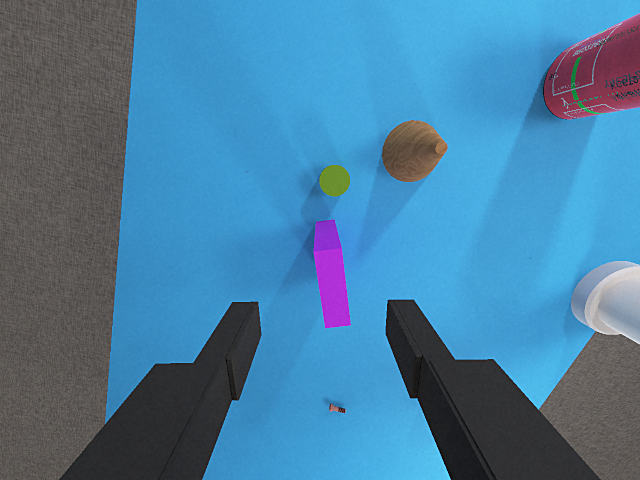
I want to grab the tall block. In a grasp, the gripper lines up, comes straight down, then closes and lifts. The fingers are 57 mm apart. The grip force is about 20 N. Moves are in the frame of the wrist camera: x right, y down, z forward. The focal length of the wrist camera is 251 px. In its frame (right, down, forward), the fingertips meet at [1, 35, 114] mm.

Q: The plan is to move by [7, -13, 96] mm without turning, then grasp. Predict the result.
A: It's held firmly, and lifts cleanly.

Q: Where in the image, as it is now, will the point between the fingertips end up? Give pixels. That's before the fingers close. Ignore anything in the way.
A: [330, 266]

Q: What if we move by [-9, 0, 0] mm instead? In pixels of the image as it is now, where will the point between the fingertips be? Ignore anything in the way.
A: [303, 317]

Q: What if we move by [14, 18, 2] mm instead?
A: [353, 355]

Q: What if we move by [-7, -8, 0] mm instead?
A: [307, 300]

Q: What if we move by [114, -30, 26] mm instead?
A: [526, 248]
